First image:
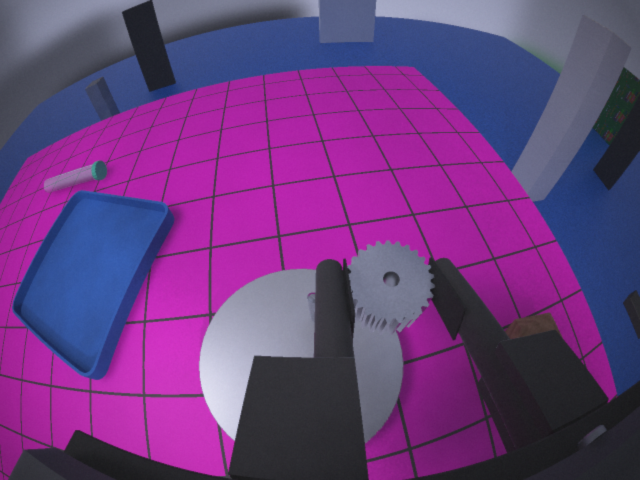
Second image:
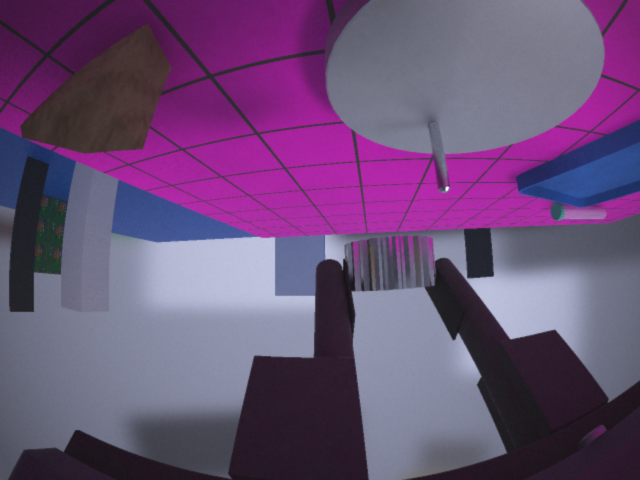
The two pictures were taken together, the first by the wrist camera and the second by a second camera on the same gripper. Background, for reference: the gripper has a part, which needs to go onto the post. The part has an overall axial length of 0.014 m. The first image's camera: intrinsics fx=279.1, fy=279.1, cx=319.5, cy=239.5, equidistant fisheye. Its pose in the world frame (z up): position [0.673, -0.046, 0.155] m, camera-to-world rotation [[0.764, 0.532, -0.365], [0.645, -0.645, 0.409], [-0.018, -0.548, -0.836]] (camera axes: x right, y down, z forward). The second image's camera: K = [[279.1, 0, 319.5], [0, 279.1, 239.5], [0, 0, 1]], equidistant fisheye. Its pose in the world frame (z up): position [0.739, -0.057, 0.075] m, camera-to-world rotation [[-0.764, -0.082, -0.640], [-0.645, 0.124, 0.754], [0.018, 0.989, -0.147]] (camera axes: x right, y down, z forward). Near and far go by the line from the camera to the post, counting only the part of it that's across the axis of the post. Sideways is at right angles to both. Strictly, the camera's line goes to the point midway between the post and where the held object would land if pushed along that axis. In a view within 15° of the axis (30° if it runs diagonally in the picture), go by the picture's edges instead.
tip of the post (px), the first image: [312, 296]
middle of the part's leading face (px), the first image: [384, 296]
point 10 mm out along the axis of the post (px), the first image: [311, 287]
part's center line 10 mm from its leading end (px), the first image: [389, 284]
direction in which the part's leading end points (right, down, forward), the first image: [0.04, 0.55, 0.84]
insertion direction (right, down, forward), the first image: [0.02, 0.55, 0.84]
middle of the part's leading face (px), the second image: [388, 242]
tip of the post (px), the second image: [444, 191]
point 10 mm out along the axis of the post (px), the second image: [447, 217]
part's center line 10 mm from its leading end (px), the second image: [390, 274]
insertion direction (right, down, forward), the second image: [-0.02, -0.99, 0.15]
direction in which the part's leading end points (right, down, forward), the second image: [-0.04, -0.99, 0.15]
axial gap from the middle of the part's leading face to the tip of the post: 20.4 mm
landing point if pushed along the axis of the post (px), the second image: [384, 182]
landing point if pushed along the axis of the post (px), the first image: [374, 314]

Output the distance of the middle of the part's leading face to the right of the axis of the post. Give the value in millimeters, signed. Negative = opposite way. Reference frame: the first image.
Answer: 27.4

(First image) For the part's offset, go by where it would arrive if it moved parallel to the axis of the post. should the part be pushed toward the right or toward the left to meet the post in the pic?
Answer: toward the left

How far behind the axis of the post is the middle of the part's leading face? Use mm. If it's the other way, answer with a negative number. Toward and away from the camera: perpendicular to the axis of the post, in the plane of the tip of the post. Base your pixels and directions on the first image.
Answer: -3.2

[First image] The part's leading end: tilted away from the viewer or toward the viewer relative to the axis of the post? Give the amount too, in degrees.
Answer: 0 degrees

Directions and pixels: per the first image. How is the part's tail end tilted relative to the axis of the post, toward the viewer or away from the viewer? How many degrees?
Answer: 0 degrees

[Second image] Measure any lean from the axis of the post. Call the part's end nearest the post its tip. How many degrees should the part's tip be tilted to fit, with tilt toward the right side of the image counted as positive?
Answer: 2°

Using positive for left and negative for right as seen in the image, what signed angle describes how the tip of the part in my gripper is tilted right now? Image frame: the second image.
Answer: 2°
